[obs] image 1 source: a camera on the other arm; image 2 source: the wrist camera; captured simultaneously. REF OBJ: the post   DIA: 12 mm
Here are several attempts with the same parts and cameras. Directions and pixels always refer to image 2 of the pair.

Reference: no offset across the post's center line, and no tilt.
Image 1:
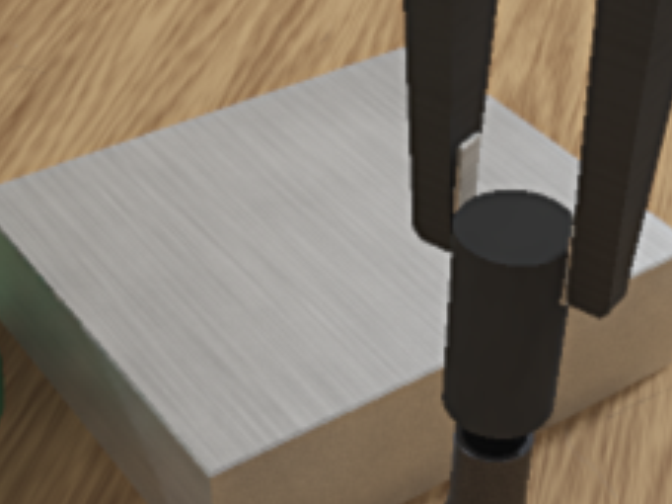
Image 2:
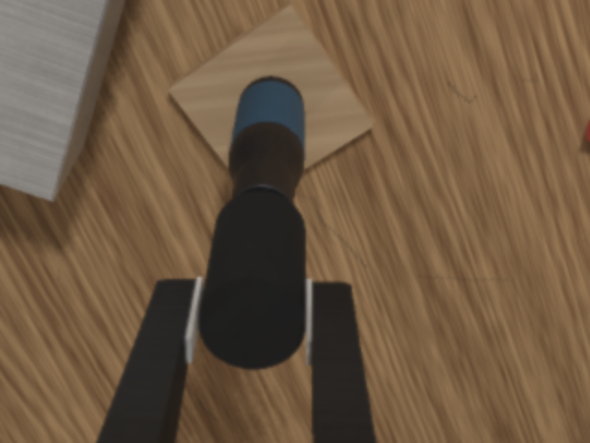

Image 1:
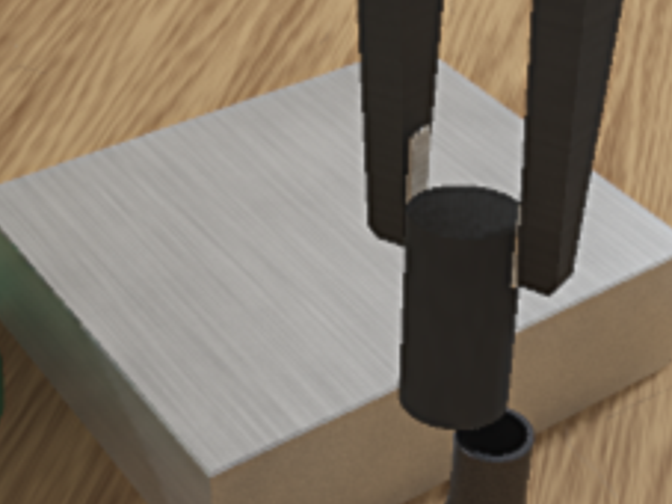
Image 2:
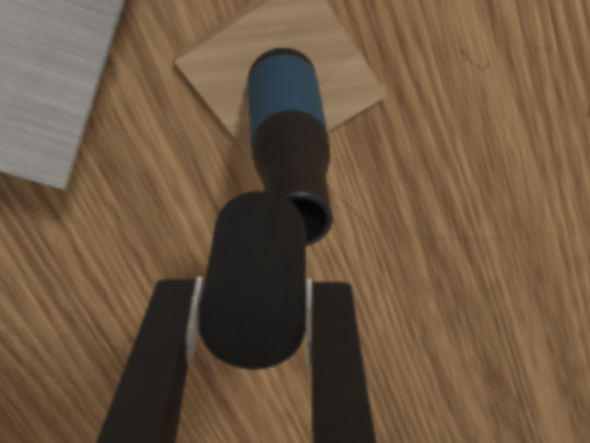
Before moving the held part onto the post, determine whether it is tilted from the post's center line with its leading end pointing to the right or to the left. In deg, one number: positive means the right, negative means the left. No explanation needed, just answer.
+3.7
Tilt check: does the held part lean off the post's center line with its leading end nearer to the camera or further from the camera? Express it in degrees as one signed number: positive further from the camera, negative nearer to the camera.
+8.3

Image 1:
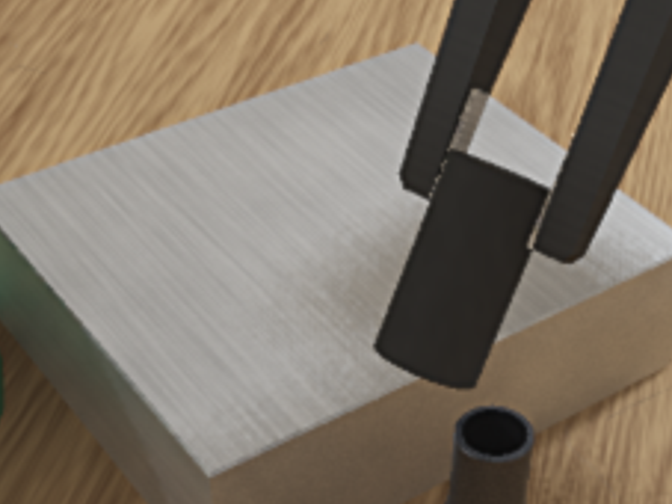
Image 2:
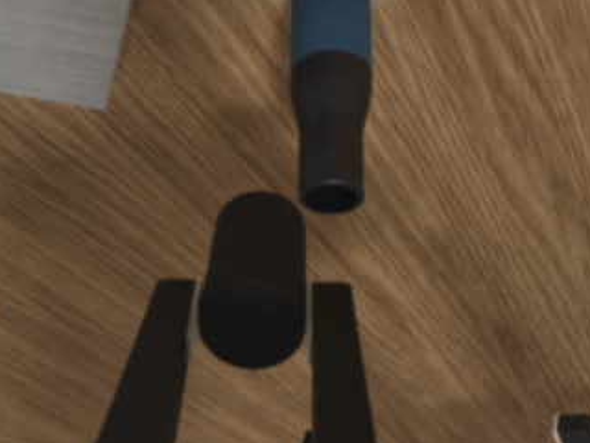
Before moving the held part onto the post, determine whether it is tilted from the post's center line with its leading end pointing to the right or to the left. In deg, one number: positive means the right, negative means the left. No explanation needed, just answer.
0.0
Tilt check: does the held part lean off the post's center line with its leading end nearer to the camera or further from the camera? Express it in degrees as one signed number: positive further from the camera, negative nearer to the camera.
+34.6

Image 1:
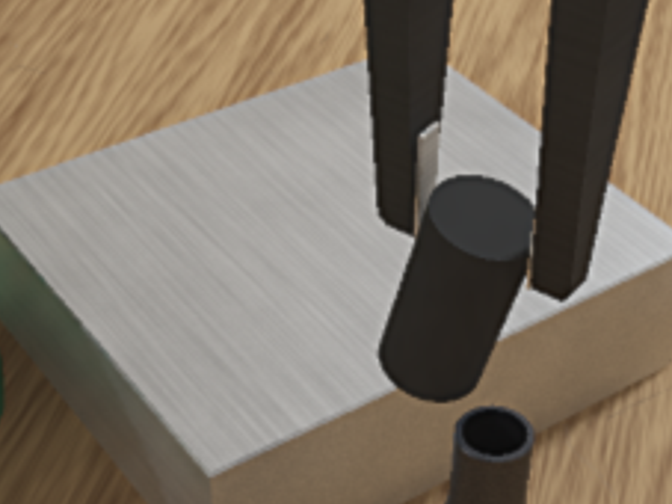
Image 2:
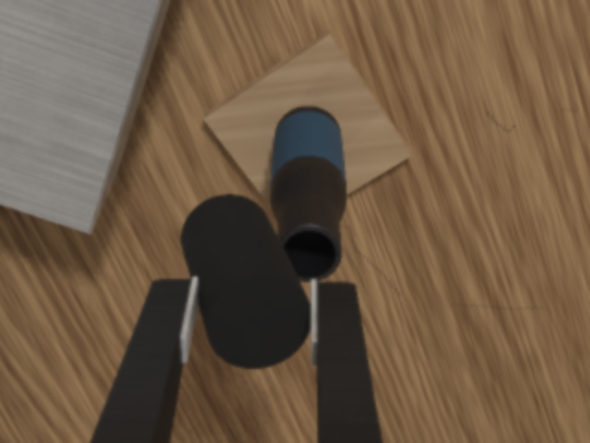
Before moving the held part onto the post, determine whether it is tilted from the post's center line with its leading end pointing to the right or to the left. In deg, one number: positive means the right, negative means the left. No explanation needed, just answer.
-13.7
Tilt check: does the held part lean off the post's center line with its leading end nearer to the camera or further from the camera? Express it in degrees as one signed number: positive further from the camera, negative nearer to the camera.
+2.3
